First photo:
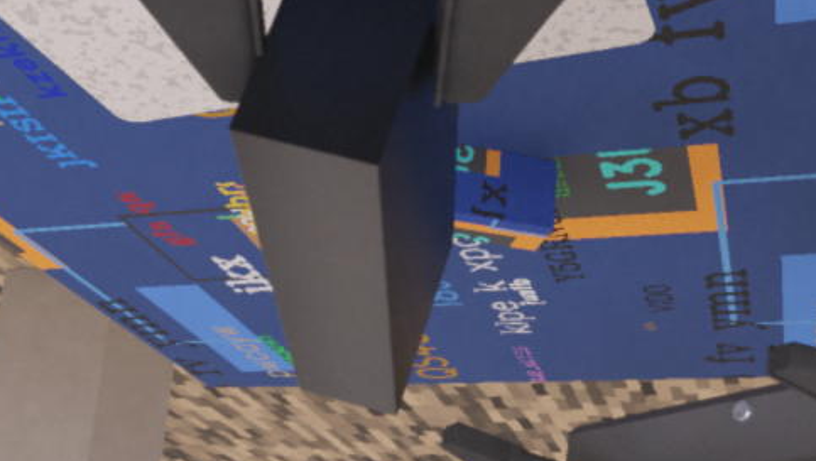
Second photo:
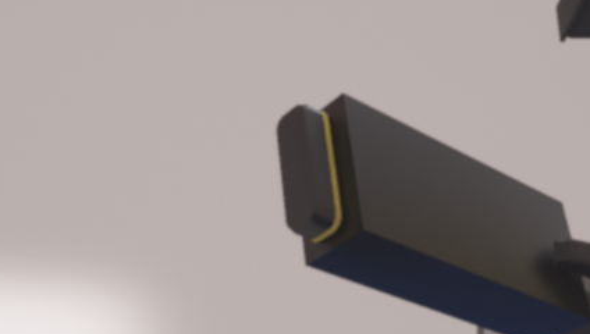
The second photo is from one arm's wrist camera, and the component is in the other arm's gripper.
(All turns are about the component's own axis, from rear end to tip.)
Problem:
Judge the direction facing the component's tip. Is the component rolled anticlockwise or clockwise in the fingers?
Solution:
anticlockwise
